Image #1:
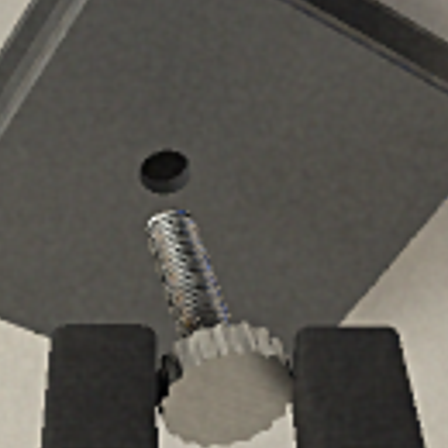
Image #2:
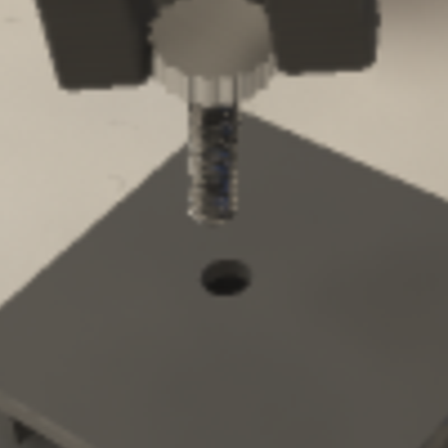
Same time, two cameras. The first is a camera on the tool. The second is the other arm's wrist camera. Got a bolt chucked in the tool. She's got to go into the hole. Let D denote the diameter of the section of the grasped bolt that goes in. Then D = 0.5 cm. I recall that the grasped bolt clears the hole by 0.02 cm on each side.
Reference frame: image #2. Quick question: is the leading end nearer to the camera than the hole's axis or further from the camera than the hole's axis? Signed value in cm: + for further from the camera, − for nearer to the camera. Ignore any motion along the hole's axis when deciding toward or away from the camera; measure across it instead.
0.02
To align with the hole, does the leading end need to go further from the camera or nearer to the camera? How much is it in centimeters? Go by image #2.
nearer, 0.02 cm
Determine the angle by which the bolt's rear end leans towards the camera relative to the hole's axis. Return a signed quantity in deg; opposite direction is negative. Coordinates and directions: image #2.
5
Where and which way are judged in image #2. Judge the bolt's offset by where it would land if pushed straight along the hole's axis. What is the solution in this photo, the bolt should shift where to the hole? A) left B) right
B
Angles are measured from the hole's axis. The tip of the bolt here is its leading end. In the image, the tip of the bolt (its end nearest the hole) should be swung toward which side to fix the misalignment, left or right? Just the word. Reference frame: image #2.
right
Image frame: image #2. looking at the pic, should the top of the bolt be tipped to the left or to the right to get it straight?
left
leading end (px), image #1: (170, 227)
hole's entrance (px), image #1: (165, 172)
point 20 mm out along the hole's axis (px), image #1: (189, 292)
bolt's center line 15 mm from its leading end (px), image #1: (205, 332)
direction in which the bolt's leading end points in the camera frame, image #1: [-0.20, -0.70, 0.68]
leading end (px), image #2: (212, 208)
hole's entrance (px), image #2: (226, 277)
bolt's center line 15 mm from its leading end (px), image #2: (213, 101)
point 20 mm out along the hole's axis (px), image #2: (208, 131)
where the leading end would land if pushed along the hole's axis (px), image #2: (220, 277)
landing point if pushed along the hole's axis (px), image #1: (159, 172)
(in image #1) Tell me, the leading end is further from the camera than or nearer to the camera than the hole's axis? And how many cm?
nearer, 0.01 cm
